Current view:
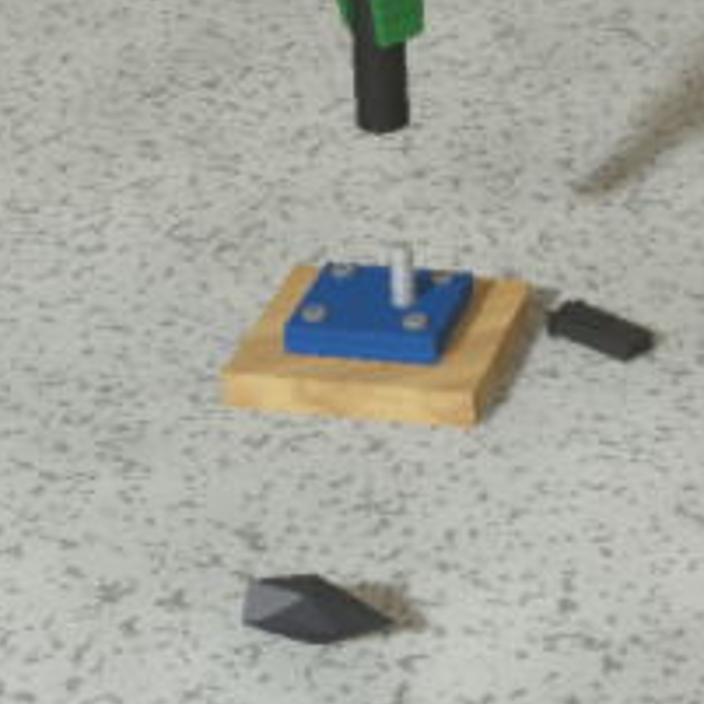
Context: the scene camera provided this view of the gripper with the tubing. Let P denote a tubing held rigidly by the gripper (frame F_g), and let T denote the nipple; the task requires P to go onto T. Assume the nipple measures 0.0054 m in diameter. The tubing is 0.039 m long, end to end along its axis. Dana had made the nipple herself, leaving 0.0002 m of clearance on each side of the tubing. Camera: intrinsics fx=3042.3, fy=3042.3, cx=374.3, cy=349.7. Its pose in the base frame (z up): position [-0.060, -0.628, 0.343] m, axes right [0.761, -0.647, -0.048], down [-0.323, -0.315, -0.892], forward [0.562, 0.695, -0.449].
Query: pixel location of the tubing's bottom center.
(383, 124)
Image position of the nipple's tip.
(401, 244)
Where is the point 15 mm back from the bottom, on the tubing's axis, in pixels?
(379, 57)
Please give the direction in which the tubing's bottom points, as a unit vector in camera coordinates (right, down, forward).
[0.05, 0.89, 0.44]
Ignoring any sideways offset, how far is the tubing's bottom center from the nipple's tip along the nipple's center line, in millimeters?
26.6 mm
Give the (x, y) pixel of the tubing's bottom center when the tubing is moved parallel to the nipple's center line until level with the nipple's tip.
(388, 239)
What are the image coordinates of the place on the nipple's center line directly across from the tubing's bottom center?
(395, 129)
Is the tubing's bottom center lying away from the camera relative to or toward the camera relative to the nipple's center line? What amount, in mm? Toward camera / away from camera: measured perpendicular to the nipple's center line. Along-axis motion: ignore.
away, 2.9 mm
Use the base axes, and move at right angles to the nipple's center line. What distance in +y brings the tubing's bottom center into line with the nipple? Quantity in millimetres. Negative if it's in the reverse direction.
-3.8
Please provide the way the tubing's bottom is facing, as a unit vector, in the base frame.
[0.00, -0.01, -1.00]
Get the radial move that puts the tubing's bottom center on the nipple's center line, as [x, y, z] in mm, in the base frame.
[0.1, -3.8, 0.0]
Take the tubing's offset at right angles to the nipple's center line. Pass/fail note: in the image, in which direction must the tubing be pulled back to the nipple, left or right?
Right
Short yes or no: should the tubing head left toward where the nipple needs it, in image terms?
No
